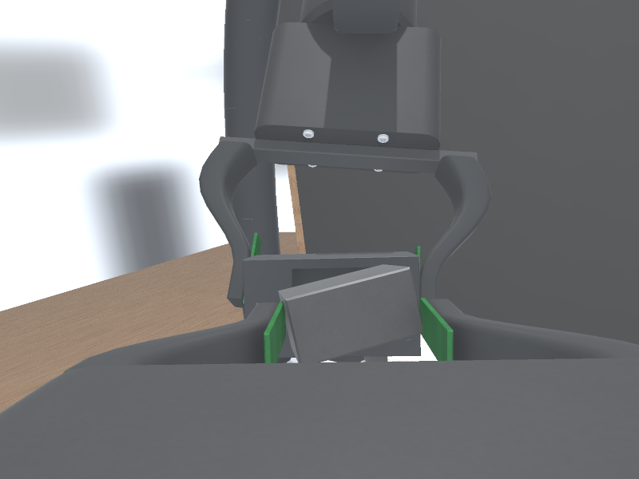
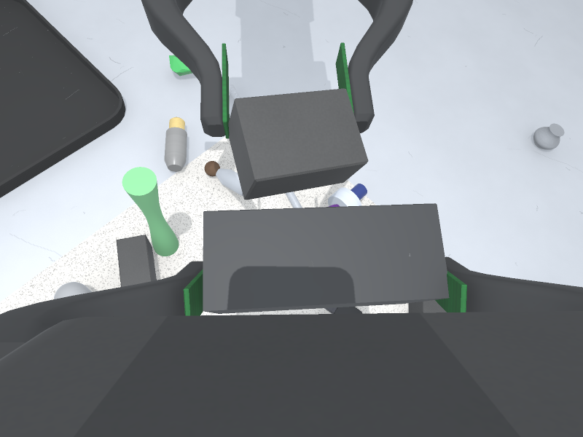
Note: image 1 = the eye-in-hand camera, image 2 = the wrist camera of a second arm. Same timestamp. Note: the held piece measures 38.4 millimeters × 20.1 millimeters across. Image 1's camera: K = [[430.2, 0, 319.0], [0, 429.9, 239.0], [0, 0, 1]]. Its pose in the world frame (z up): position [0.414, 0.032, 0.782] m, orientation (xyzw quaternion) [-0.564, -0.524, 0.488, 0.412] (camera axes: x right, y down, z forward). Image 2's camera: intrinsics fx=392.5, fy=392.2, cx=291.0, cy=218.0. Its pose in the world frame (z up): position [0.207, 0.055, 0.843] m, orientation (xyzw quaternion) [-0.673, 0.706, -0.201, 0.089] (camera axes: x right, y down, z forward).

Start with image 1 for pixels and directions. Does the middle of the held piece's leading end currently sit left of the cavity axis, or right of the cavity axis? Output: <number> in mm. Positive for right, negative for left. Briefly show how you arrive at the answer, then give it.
Leading end at (337, 305), cavity at (347, 298)
Gap along the axis ≈ 13.2 mm
Pushed straight in, it lands at (337, 298)
Its miss has a component of 9.3 px left
Scale that way ≈ 2.62 px/mm
Offset = 9.3 / 2.62 = 3.5 mm
So: -3.5
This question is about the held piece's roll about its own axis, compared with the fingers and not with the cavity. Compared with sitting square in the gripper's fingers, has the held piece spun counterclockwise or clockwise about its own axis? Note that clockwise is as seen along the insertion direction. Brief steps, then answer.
Across its leading end, its midline runs from (331, 278) to (344, 331)
Square in the fingers, that would run from (337, 278) to (338, 332)
So it's rolled about 12° counterclockwise
So: Counterclockwise
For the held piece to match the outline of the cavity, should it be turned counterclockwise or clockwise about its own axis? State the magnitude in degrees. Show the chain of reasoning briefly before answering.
Across its leading end, its midline runs from (331, 278) to (344, 331)
Matched to the cavity, that would run from (337, 278) to (338, 331)
So it's rolled about 12° counterclockwise
So: 12° clockwise
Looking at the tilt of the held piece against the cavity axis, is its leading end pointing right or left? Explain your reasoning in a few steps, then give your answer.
Leading end at (337, 305)
20 mm back along its center line: (351, 313)
If it were straight, that would be at (337, 317)
The difference has a component of 13.3 px right
At about 3.28 px/mm, that's 13.3 / 3.28 = 4.1 mm
Its rear end leans asin(4.1 / 20) = 12° that way, so its leading end points left
So: Left
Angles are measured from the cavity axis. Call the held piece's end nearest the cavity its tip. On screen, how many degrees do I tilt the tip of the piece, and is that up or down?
3°, up
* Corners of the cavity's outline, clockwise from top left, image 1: (291, 268), (401, 266), (403, 328), (293, 330)
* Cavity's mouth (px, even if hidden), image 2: (296, 221)
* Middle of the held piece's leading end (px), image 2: (305, 182)
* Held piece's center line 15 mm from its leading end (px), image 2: (293, 140)
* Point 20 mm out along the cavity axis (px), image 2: (293, 163)
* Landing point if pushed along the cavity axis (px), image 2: (307, 220)
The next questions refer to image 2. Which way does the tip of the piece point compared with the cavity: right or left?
Right
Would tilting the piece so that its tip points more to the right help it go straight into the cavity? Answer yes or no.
no
